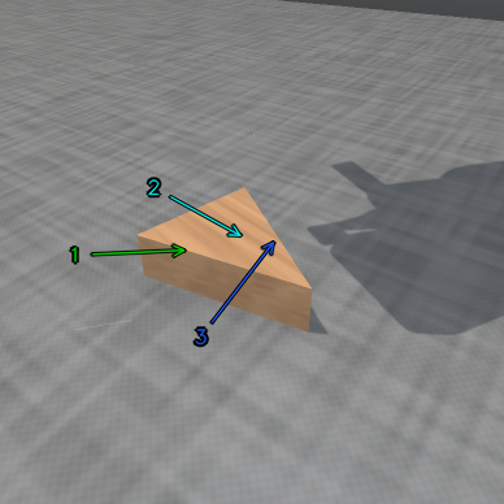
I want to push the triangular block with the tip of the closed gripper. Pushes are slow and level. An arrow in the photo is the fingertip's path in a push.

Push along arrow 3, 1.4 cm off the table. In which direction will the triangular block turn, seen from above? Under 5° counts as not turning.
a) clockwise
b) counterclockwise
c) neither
b
